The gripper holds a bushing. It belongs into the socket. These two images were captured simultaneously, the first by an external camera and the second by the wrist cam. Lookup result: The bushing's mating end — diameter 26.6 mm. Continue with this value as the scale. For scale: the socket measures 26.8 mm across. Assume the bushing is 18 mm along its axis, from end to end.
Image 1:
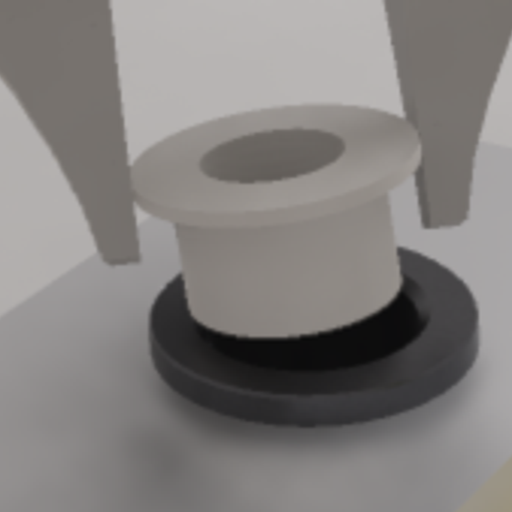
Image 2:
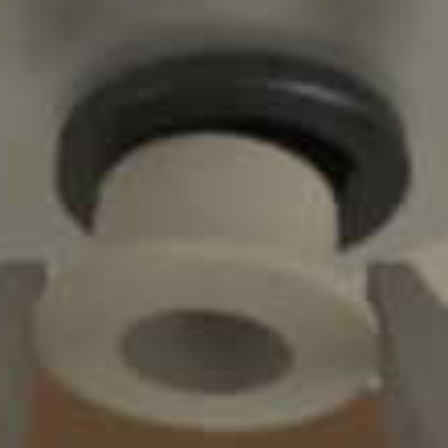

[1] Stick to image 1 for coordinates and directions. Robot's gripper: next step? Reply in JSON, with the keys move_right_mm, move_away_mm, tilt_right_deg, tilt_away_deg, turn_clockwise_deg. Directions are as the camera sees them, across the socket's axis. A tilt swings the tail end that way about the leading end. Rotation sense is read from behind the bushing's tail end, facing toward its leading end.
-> {"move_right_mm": 1.9, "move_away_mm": -0.1, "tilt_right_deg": 5, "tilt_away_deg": -5, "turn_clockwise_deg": 0}
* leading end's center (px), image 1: (293, 290)
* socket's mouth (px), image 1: (310, 310)
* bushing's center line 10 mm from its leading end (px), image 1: (281, 216)
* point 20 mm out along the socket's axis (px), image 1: (301, 167)
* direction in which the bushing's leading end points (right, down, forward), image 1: [0.19, 0.95, 0.24]
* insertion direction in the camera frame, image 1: [0.11, 0.94, 0.34]
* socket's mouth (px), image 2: (233, 192)
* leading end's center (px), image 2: (217, 212)
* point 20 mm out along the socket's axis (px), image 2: (235, 354)
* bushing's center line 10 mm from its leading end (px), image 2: (211, 287)
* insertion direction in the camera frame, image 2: [0.00, -0.85, 0.53]
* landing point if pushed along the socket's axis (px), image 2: (217, 191)
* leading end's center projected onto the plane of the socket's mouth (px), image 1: (295, 310)
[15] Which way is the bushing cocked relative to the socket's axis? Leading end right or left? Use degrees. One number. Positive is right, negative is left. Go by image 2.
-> +4
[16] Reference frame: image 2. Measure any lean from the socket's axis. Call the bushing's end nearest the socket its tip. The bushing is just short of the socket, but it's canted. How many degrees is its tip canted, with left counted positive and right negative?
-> -4°
